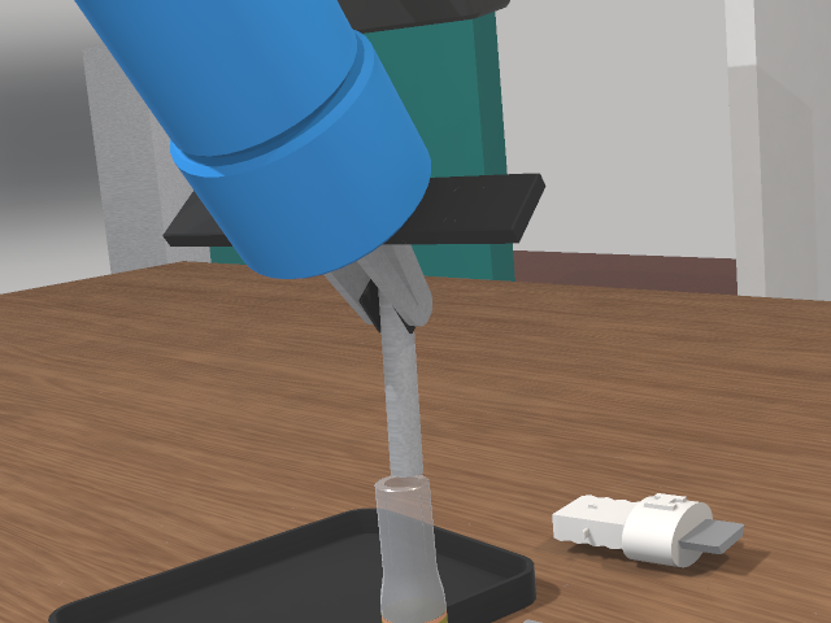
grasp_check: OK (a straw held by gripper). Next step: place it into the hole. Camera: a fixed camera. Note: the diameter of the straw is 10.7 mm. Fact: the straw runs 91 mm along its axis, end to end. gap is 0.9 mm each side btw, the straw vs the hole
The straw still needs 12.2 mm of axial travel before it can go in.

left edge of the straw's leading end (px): (390, 474)
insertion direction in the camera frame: [0.09, 0.98, 0.17]
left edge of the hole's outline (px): (384, 483)
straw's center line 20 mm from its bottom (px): (403, 412)

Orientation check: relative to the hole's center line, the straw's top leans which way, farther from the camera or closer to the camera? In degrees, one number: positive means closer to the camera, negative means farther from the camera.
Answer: -4

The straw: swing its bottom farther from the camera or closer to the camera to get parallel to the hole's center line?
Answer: farther

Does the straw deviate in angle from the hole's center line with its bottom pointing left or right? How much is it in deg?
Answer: 1° left

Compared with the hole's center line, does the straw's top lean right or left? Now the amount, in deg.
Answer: 1° right
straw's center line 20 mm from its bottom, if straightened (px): (401, 413)
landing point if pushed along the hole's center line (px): (410, 509)
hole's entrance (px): (401, 481)

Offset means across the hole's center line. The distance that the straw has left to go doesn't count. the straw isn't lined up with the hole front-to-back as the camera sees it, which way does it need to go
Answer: back, away from the camera

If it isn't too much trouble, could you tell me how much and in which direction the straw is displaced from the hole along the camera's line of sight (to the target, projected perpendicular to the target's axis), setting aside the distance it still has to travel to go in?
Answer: 30.5 mm toward the camera
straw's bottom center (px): (407, 473)
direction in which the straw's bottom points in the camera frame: [0.06, 0.99, 0.10]
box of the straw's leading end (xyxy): [390, 469, 423, 477]
